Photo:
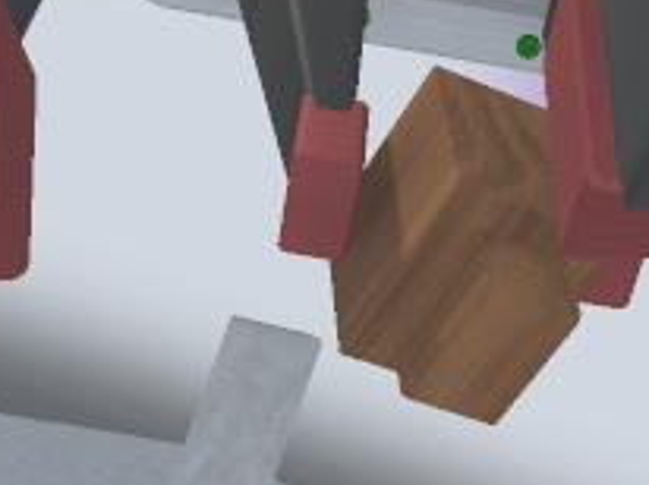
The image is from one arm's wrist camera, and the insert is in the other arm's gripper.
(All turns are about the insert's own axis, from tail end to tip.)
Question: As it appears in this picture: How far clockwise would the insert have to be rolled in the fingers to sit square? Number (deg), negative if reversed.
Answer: -19

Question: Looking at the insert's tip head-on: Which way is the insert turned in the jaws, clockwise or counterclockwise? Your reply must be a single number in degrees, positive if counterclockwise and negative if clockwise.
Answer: -19

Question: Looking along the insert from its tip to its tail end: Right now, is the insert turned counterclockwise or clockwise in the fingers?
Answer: Clockwise
